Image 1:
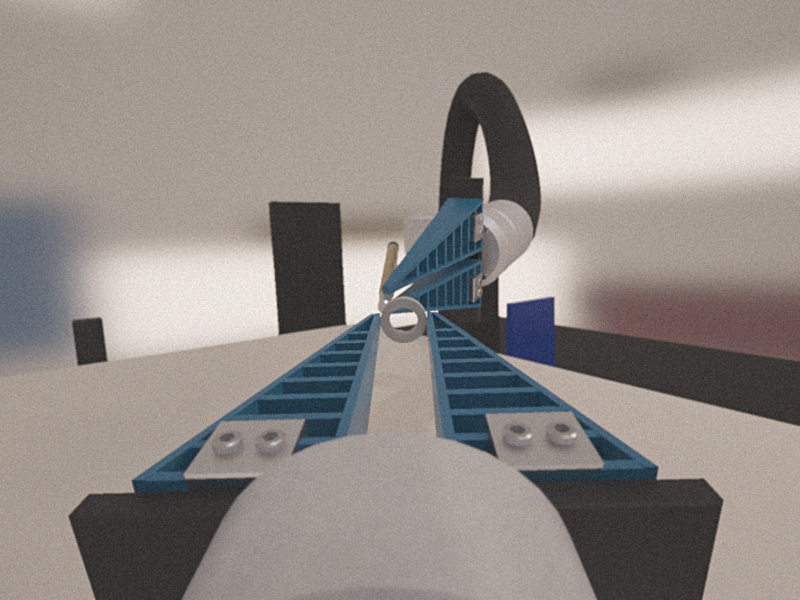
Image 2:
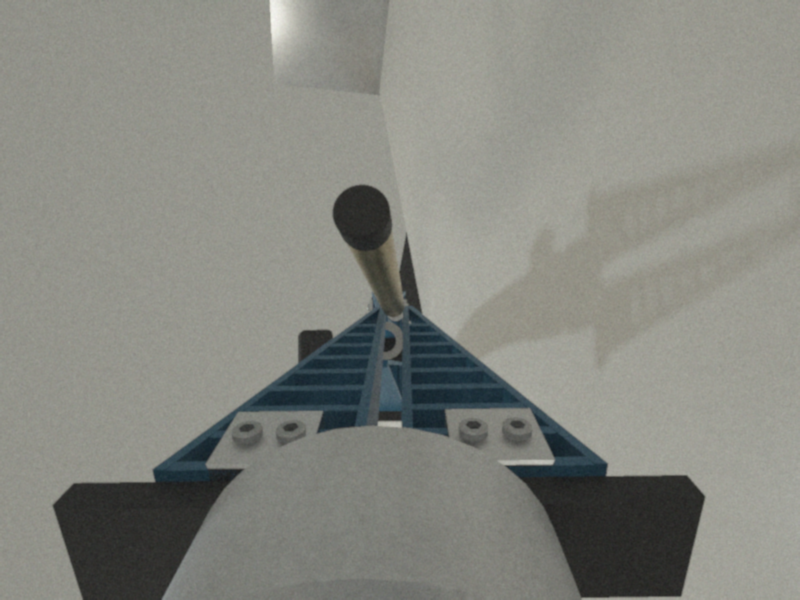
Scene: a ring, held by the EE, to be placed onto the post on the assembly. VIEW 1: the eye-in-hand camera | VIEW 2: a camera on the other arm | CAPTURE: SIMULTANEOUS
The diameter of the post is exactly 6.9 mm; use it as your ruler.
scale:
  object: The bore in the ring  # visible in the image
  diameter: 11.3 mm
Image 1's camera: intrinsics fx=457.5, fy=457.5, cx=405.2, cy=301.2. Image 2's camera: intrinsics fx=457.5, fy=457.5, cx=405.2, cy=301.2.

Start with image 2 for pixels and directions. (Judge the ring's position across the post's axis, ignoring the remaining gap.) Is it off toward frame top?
No
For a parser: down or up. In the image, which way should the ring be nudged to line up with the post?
up
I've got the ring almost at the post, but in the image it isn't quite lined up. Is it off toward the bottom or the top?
bottom
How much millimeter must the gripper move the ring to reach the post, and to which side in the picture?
6.4 mm to the right
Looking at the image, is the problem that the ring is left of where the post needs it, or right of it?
It's left of it.
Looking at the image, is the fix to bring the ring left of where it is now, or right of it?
The fix is to bring it right.
